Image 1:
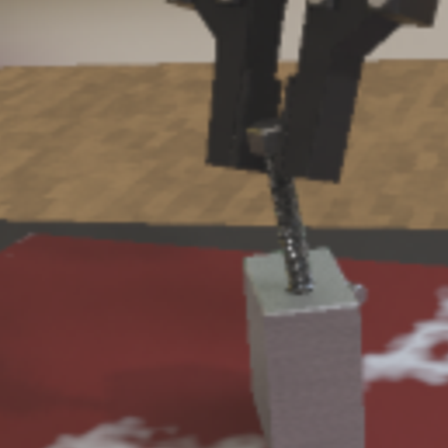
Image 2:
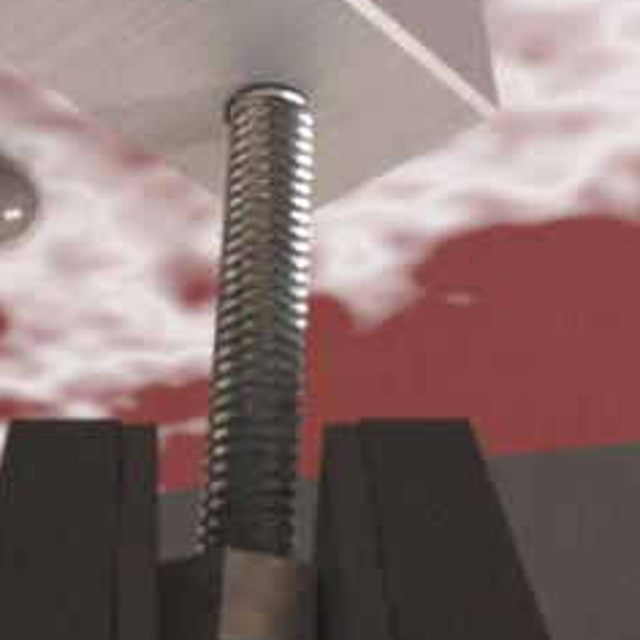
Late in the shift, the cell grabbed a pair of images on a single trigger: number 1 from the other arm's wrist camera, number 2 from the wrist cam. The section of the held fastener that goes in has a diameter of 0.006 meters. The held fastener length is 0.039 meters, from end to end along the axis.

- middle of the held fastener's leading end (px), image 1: (301, 286)
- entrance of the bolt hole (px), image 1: (299, 289)
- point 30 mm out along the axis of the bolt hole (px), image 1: (291, 162)
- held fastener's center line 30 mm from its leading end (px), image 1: (277, 162)
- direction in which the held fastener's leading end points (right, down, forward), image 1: [0.21, 0.94, 0.27]
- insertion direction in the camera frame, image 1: [0.09, 0.96, 0.26]
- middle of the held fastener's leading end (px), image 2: (272, 111)
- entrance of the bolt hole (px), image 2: (267, 112)
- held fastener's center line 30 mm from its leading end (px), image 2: (248, 523)
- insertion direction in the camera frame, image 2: [0.00, -0.82, 0.58]
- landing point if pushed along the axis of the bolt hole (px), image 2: (272, 106)
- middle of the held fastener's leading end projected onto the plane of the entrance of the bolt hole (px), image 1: (301, 288)
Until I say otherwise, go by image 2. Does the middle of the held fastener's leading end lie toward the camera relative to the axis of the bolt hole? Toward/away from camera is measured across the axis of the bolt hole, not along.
yes
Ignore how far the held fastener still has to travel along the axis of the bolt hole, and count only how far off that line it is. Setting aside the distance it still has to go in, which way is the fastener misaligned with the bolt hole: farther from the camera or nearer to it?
Nearer
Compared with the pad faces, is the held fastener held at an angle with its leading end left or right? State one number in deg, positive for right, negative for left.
5
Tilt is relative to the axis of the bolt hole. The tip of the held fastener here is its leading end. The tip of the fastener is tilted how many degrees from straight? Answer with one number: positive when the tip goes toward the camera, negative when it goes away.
+4°
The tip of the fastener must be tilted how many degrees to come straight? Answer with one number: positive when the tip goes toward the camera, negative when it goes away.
-4°
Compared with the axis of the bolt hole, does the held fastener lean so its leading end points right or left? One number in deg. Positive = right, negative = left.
5
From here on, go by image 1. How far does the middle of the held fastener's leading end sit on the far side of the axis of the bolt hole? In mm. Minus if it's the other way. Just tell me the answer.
0.3
